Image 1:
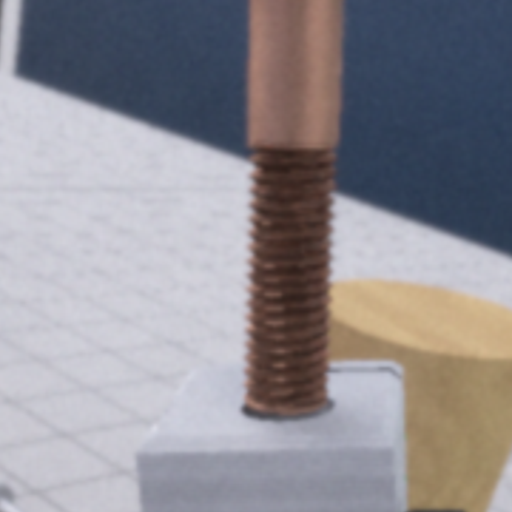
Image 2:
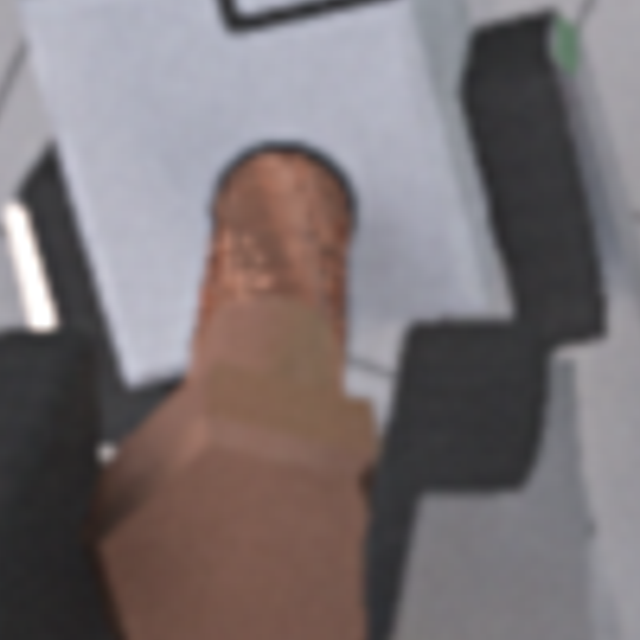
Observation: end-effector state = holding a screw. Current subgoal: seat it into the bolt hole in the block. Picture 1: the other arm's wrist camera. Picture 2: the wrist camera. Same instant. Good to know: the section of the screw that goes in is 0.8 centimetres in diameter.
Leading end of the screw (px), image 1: (285, 401)
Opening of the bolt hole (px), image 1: (287, 406)
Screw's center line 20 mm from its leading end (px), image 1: (292, 186)
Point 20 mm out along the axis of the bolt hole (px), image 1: (274, 191)
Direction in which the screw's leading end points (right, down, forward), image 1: [-0.07, 0.96, 0.27]
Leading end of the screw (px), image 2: (281, 215)
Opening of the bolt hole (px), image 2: (284, 211)
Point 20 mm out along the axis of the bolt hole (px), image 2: (239, 338)
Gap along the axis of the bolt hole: 0.5 mm
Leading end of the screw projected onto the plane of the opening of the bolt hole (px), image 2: (281, 212)
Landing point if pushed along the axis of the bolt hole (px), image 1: (286, 406)
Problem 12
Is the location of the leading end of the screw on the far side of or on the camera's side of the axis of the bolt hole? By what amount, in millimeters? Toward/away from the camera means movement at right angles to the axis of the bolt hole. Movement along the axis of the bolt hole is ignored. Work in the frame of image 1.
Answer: 0.0 mm
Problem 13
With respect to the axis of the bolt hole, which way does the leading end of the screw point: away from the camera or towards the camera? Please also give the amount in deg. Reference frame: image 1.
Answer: 1 deg away
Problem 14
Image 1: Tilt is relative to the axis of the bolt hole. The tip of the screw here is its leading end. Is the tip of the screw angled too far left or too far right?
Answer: Too far left
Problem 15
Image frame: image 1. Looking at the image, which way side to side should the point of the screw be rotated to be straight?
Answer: Right
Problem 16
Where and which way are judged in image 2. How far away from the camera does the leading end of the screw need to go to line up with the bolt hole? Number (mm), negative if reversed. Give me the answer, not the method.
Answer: -0.1
